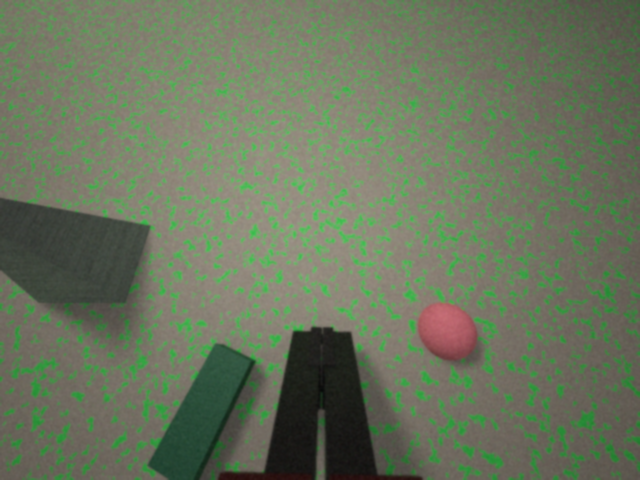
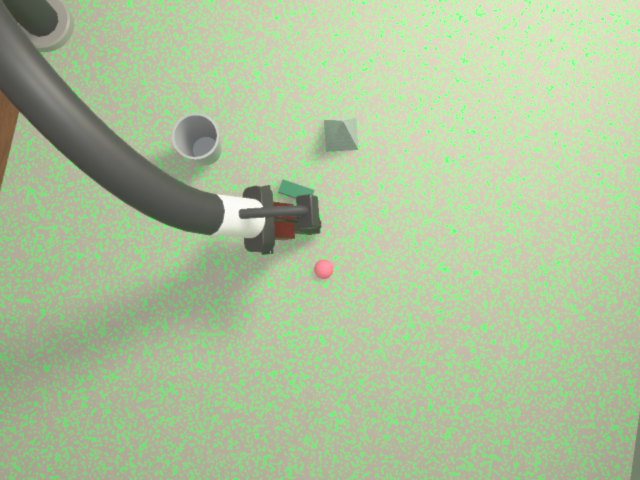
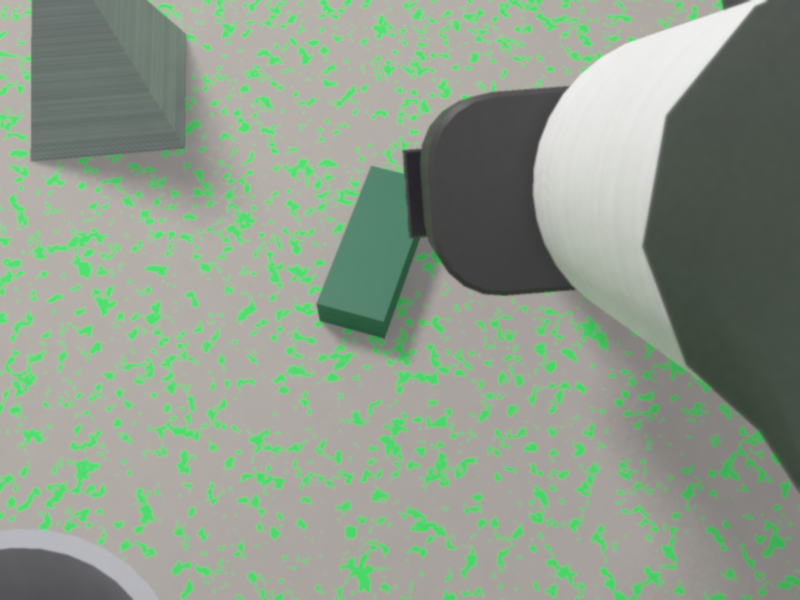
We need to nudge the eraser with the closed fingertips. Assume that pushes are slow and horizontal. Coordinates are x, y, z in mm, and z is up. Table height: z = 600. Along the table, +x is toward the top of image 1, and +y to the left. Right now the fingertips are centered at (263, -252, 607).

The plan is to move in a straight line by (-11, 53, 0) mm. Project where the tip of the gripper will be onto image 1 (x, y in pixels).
(217, 369)

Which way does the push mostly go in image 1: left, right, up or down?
left

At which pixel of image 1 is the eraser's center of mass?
(207, 407)

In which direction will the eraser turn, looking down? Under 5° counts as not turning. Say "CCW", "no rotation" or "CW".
CCW
